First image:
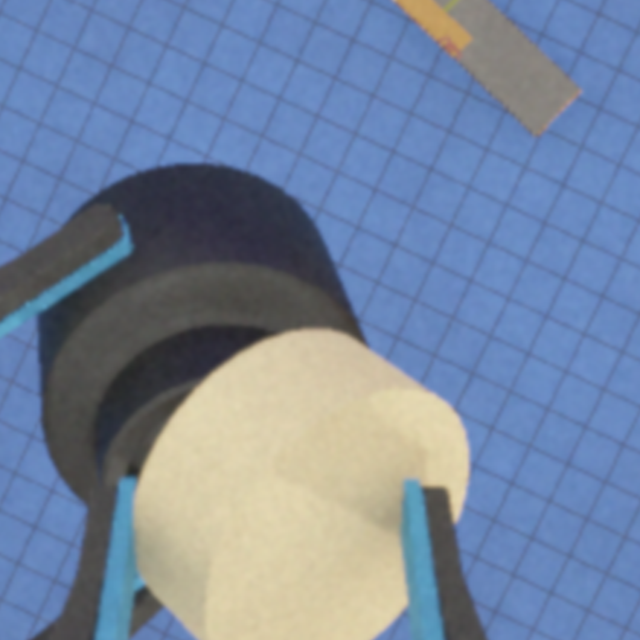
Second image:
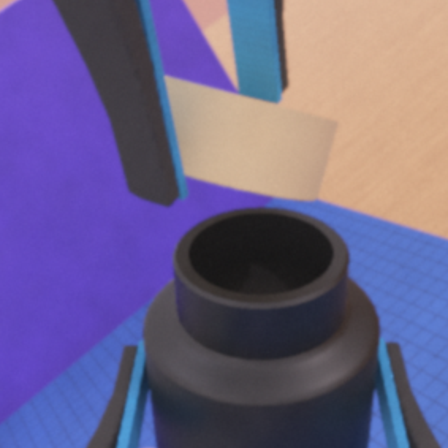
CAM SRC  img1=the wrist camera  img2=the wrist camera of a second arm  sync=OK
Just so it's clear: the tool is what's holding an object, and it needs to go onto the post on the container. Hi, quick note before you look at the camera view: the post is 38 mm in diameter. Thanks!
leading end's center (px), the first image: x=265, y=472
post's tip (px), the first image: x=229, y=483
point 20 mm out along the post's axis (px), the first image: x=249, y=574
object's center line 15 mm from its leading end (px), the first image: x=335, y=531
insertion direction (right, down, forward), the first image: [-0.18, -0.47, 0.86]
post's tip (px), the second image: x=261, y=250
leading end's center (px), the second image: x=219, y=173
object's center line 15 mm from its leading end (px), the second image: x=236, y=104
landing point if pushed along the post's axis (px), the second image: x=221, y=228
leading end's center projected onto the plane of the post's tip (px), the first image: x=249, y=413

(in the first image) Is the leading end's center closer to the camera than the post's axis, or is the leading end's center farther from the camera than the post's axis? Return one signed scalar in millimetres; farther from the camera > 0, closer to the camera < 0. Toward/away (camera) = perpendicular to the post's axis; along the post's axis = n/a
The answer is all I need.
-11.5

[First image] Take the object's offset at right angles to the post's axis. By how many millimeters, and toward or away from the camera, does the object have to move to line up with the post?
11.5 mm away from the camera.

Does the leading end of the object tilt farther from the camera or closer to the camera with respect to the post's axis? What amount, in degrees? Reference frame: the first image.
closer, 6.7°

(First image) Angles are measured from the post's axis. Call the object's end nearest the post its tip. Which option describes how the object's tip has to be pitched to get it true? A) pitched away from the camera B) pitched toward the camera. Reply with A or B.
A

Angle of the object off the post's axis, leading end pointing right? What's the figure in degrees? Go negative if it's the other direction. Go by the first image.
-26.9

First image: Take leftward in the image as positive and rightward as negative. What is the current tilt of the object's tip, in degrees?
26.9°

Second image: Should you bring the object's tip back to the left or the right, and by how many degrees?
The right, 15.6°
